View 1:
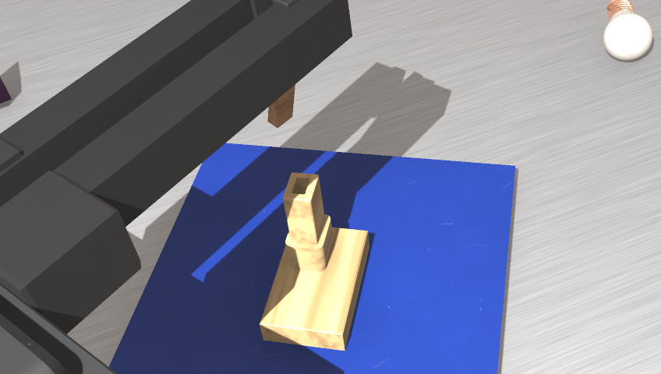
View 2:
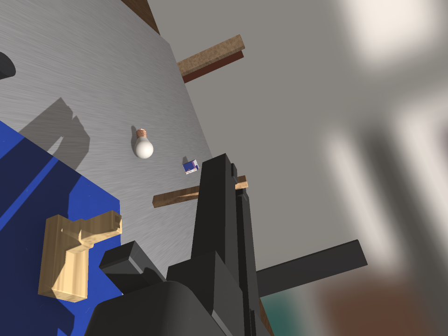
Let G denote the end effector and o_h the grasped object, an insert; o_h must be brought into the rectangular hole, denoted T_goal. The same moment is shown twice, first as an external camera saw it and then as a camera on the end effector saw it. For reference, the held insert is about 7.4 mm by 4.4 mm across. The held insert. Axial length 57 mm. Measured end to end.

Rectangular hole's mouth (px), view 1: (300, 185)
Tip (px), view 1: (280, 119)
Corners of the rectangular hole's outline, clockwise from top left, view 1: (296, 177), (310, 178), (304, 194), (291, 193)
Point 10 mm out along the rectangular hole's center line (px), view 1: (297, 164)
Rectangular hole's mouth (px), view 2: (117, 221)
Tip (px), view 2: (153, 201)
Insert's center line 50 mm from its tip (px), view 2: (235, 183)
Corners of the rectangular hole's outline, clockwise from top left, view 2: (115, 214), (119, 217), (119, 228), (115, 225)
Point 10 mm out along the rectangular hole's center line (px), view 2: (131, 216)
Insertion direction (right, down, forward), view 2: [-0.92, 0.35, 0.18]
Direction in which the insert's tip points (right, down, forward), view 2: [-0.97, 0.22, 0.04]
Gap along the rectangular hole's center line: 27.9 mm
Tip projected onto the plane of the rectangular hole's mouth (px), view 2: (113, 217)
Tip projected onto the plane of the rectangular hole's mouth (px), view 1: (291, 181)

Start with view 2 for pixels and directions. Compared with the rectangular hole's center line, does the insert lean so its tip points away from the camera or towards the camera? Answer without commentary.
Towards

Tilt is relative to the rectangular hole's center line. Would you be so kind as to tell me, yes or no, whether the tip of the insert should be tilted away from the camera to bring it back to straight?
Yes

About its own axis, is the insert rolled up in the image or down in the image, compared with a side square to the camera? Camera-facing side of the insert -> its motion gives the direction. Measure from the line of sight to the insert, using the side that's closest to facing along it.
Down

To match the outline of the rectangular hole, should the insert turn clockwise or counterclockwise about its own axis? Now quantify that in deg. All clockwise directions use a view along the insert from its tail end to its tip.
Counterclockwise, 27°

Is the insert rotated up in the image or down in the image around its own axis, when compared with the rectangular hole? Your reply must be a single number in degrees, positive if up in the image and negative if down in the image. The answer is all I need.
27

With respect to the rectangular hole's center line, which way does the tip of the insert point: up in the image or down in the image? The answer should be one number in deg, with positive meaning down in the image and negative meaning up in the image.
-8

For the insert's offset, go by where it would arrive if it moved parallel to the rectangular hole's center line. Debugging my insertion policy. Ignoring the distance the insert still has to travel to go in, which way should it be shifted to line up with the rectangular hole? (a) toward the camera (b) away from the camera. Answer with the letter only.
b

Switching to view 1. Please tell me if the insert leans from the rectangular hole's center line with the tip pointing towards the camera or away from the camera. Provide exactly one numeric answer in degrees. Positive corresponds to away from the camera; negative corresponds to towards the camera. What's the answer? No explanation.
6

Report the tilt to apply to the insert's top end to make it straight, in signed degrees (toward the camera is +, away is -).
-6°

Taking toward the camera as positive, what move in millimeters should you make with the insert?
2.8 mm

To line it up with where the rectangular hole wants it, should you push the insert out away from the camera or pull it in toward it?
Pull in
